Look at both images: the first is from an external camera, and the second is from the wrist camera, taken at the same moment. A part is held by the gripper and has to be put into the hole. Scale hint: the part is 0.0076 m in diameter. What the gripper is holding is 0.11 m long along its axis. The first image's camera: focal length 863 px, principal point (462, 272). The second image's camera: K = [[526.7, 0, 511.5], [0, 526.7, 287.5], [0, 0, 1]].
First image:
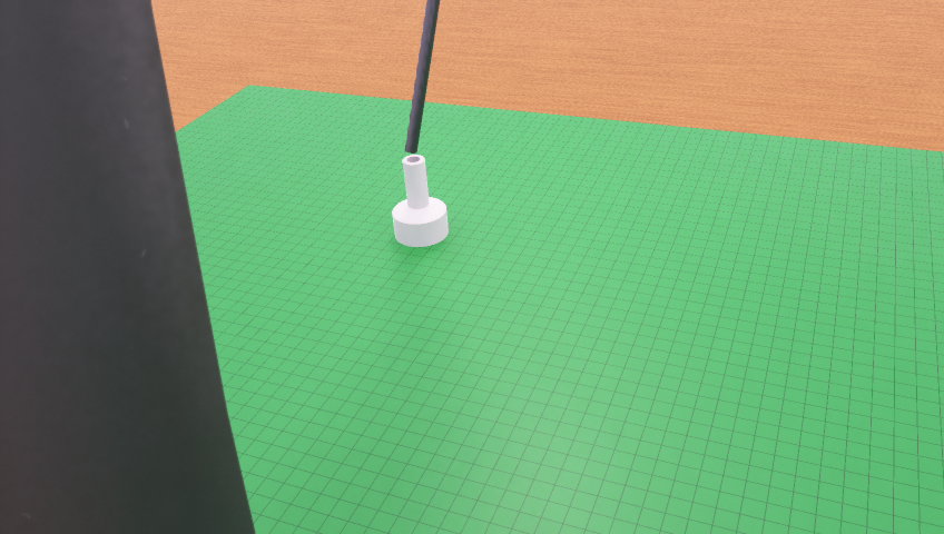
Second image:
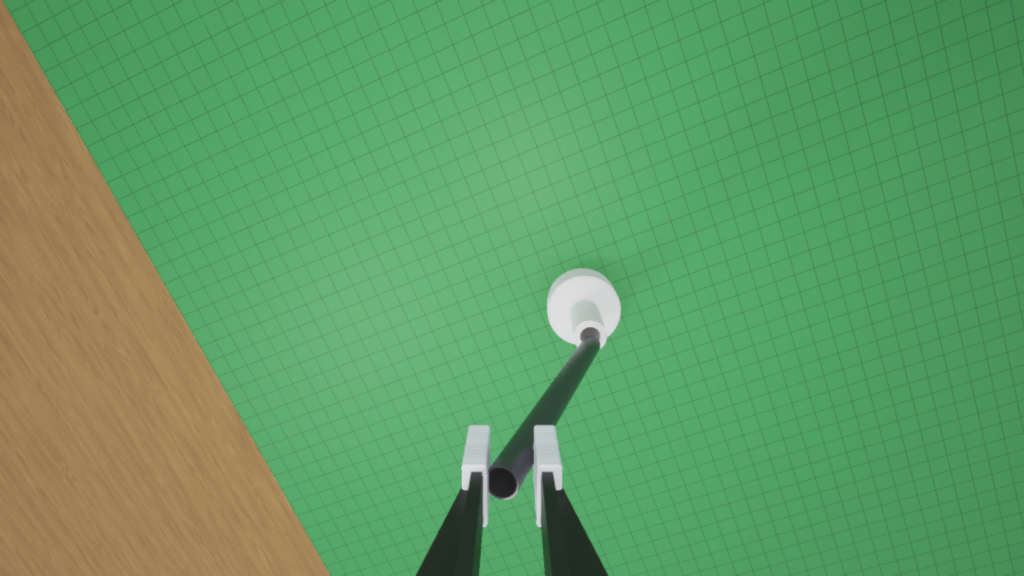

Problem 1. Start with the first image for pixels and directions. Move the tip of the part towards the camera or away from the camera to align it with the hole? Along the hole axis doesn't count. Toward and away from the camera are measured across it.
towards

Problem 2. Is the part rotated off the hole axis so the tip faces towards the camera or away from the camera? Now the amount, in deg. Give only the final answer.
6° towards

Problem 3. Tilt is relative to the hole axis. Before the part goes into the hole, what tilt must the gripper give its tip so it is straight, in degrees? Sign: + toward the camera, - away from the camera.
-6°

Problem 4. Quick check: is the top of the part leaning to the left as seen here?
No.
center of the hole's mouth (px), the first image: (413, 159)
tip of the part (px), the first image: (410, 151)
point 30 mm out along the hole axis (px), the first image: (408, 113)
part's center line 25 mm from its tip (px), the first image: (416, 111)
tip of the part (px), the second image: (591, 344)
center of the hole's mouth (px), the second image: (590, 336)
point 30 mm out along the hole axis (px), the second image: (597, 365)
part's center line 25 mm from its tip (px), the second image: (579, 362)
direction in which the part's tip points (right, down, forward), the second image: [0.31, -0.16, 0.94]
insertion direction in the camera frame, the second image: [0.06, -0.25, 0.97]
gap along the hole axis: 5 mm
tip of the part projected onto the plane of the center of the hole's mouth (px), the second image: (590, 340)
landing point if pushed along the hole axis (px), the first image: (411, 158)
